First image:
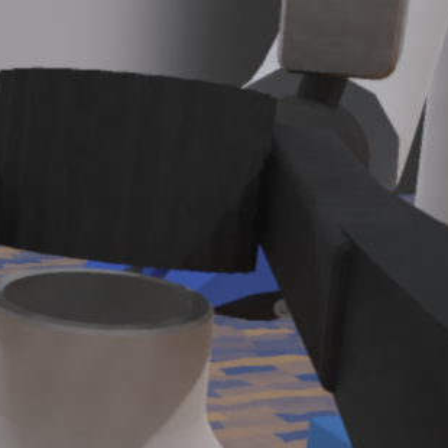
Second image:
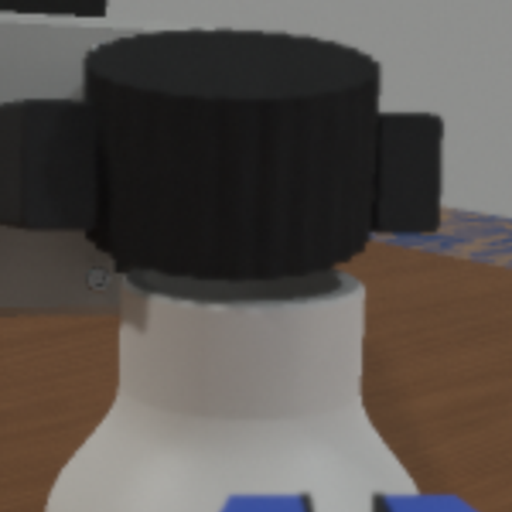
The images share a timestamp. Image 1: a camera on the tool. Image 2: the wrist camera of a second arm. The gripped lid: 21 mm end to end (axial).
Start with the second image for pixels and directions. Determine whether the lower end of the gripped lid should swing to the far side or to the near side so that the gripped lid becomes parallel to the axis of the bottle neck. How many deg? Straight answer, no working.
Near side, 10°
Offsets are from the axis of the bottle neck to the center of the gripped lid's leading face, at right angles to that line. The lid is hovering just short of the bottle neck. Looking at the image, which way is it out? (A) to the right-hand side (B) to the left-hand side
B
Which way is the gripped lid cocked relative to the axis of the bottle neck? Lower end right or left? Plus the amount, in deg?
0°
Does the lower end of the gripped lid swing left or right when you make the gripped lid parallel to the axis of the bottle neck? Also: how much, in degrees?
0°
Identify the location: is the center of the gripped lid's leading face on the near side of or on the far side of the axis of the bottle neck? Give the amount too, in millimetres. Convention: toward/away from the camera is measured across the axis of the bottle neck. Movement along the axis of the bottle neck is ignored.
Far side, 0.6 mm
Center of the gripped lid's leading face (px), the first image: [113, 253]
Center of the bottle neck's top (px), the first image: [96, 295]
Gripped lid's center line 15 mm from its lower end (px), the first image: [127, 135]
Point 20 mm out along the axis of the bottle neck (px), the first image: [106, 142]
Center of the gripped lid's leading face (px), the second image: [226, 228]
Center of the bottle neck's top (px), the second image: [242, 279]
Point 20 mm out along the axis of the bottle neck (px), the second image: [247, 117]
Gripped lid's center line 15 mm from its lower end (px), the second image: [230, 110]
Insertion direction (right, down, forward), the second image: [-0.02, 0.98, 0.18]
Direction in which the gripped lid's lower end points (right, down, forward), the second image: [-0.02, 0.94, 0.34]
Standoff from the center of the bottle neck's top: 6.1 mm
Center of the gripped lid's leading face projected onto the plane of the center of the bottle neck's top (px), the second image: [225, 277]
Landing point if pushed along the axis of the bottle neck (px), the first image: [110, 299]
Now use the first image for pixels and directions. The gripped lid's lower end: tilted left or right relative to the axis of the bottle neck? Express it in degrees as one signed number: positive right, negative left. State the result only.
-3
